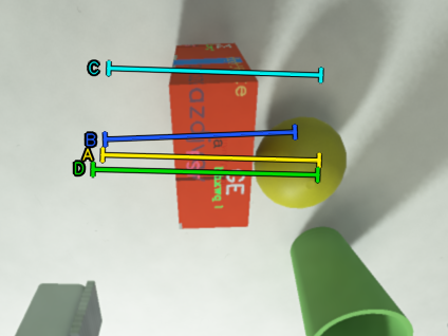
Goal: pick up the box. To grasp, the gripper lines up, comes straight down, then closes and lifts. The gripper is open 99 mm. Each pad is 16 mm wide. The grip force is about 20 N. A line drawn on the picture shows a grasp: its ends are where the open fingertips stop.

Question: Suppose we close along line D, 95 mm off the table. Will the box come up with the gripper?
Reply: No.
